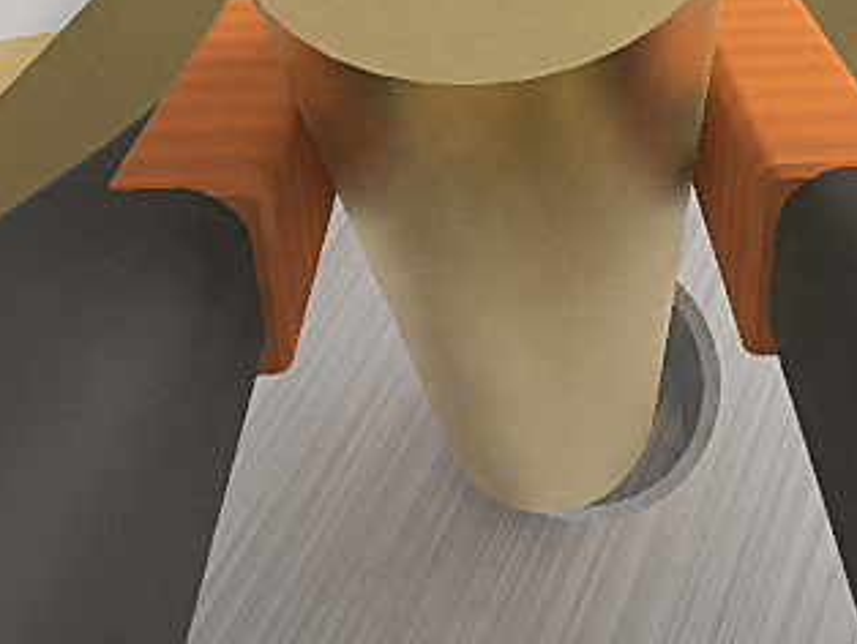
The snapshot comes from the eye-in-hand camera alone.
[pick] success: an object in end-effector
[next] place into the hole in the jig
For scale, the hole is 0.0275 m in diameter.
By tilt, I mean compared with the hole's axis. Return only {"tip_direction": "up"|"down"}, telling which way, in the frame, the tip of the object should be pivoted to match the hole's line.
{"tip_direction": "up"}
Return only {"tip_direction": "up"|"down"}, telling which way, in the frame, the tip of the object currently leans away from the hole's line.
{"tip_direction": "down"}
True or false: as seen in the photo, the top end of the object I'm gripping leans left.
True
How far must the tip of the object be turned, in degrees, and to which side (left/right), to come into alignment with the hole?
3 degrees, left
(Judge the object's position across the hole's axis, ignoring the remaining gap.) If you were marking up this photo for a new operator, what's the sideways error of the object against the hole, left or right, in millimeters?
Left, 4.6 mm
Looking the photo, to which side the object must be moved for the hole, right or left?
Right
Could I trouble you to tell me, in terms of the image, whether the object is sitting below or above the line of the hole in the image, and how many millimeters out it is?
Below, 4.2 mm
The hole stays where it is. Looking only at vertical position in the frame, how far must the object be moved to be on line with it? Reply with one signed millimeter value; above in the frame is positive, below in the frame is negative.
+4.2 mm
